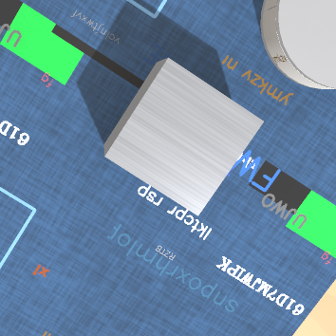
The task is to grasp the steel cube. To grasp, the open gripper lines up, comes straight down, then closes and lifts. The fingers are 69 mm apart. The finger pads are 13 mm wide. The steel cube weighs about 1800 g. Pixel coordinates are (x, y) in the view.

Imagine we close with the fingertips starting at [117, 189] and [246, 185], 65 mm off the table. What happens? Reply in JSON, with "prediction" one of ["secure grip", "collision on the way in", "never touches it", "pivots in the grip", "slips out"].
{"prediction": "never touches it"}
